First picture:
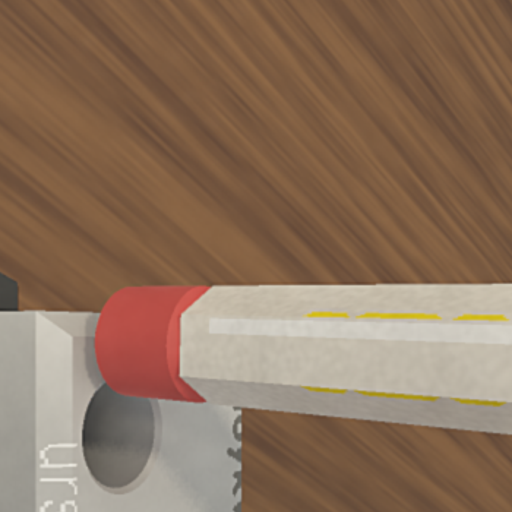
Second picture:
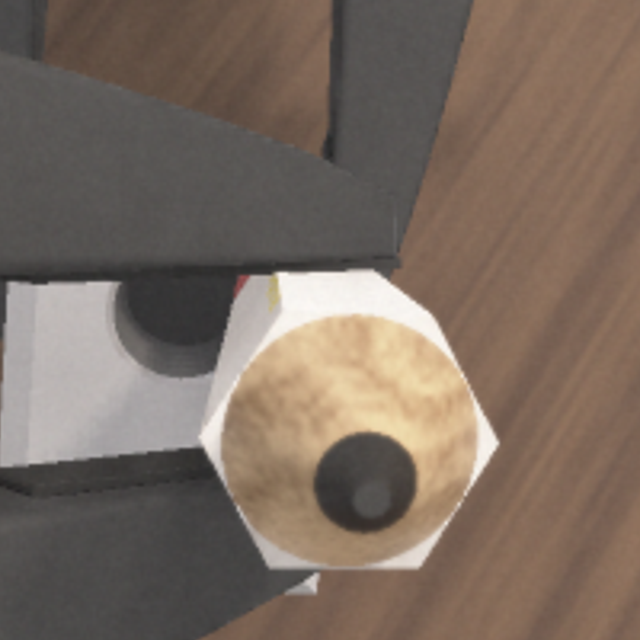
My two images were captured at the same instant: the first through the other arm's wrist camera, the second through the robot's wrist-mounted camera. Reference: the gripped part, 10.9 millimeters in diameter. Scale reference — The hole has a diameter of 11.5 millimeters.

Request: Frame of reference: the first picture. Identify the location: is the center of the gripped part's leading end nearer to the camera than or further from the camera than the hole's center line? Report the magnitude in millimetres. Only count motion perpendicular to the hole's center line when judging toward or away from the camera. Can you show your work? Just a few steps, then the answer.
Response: Leading end at (125, 340), hole at (124, 432)
Gap along the axis ≈ 1.5 mm
Pushed straight in, it lands at (113, 340)
Its miss has a component of 15.3 px nearer to the camera
Scale that way ≈ 6.44 px/mm
Offset = 15.3 / 6.44 = 2.4 mm
So: 2.4 mm nearer
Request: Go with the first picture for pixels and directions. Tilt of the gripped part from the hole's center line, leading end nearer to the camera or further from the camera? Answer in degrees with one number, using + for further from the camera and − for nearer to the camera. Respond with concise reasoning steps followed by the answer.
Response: Leading end at (125, 340)
30 mm back along its center line: (411, 354)
If it were straight, that would be at (413, 342)
The difference has a component of 1.3 px nearer to the camera
At about 5.16 px/mm, that's 1.3 / 5.16 = 0.3 mm
Its tail end leans asin(0.3 / 30) = 1° that way, so its leading end points further from the camera
So: 1
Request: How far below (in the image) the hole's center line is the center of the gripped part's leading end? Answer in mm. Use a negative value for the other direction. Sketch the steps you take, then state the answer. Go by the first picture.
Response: Leading end at (125, 340), hole at (124, 432)
Gap along the axis ≈ 1.5 mm
Pushed straight in, it lands at (113, 340)
Its miss has a component of 91.4 px toward the top of the picture
Scale that way ≈ 9.78 px/mm
Offset = 91.4 / 9.78 = 9.3 mm
So: -9.3
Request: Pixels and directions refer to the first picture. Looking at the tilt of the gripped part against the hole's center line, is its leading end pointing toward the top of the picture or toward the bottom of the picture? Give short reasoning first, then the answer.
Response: Leading end at (125, 340)
30 mm back along its center line: (411, 354)
If it were straight, that would be at (413, 342)
The difference has a component of 12.6 px toward the bottom of the picture
At about 12.71 px/mm, that's 12.6 / 12.71 = 1.0 mm
Its tail end leans asin(1.0 / 30) = 2° that way, so its leading end points toward the top of the picture
So: Up
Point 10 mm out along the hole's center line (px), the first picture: (203, 440)
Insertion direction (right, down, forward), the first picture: [-0.77, 0.00, 0.64]
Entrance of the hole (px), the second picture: (184, 311)
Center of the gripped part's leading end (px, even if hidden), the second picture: (301, 297)
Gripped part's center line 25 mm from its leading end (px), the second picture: (308, 317)
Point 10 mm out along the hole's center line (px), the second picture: (183, 320)
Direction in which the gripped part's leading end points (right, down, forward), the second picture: [-0.24, 0.00, 0.97]
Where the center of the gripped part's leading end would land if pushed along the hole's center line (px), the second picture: (300, 296)
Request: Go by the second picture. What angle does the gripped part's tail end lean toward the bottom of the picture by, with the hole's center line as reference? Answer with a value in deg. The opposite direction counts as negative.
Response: -1
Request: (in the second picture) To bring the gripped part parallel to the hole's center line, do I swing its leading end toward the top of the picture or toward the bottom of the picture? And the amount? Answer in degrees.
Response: 1° up
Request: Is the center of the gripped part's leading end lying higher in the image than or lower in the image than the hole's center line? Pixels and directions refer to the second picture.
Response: Higher
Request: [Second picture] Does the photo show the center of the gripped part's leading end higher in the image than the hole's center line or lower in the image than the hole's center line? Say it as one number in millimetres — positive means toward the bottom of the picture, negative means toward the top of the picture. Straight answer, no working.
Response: -1.1
